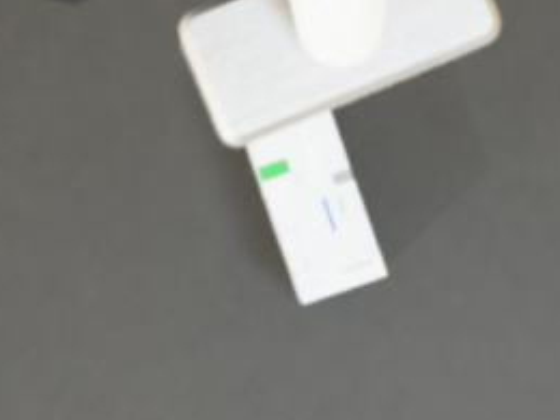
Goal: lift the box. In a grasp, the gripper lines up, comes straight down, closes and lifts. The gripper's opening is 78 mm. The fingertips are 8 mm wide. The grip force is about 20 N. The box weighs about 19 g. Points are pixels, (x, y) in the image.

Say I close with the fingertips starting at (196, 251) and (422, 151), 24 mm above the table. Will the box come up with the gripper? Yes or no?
Yes
